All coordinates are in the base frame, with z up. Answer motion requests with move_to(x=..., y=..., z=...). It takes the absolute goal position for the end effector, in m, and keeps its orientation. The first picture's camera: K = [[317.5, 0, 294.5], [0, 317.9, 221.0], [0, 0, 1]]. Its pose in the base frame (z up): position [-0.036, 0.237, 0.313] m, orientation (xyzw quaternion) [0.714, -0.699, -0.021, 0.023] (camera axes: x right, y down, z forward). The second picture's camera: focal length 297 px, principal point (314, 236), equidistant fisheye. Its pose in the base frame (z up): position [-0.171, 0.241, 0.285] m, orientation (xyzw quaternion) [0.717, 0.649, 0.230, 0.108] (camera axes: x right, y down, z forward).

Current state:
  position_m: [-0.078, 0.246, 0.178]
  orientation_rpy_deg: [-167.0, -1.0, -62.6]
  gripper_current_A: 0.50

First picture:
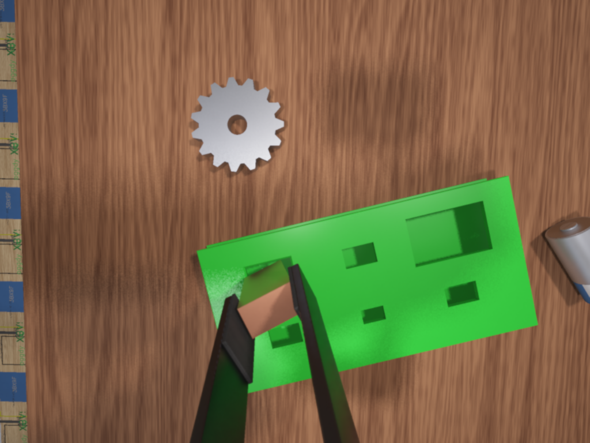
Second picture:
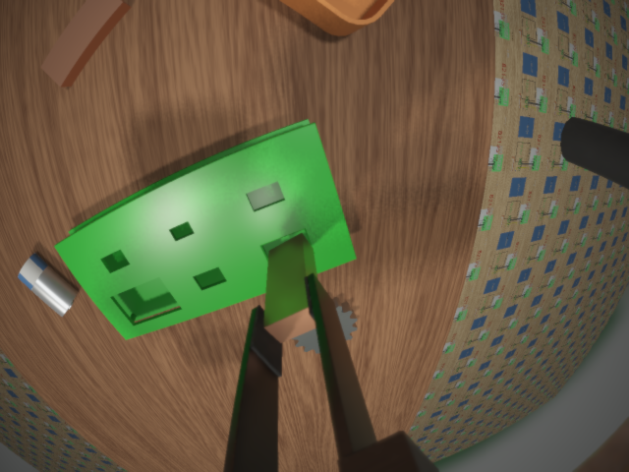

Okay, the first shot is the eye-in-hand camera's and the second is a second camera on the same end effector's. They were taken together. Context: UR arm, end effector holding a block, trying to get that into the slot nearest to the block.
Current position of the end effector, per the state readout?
[-0.078, 0.246, 0.178]
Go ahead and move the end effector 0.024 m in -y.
move_to(x=-0.078, y=0.222, z=0.178)
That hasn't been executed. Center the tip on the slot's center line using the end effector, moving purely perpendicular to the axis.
move_to(x=-0.077, y=0.244, z=0.178)
